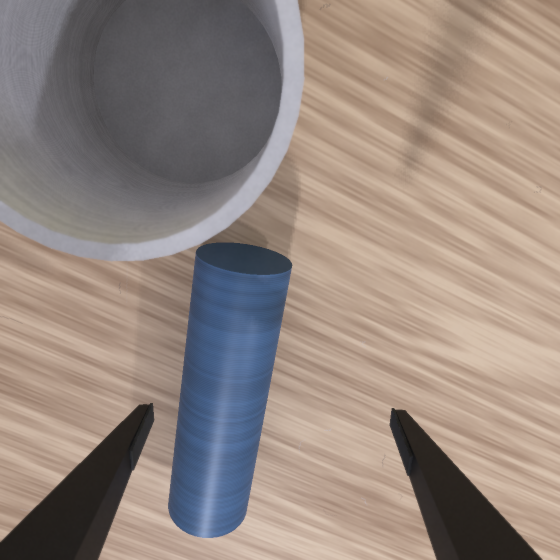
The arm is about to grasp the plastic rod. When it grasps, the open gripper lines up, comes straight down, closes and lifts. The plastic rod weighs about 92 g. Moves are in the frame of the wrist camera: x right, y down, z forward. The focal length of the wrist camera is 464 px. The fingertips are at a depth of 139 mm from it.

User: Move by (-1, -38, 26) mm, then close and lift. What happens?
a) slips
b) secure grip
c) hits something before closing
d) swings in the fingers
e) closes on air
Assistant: b

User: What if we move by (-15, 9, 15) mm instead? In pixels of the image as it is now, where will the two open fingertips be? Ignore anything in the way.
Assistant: (121, 426) and (334, 431)

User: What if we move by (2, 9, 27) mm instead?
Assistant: (180, 416) and (378, 420)

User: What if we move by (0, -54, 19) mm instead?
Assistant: (169, 236) and (377, 241)

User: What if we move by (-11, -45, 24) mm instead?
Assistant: (141, 263) and (343, 267)
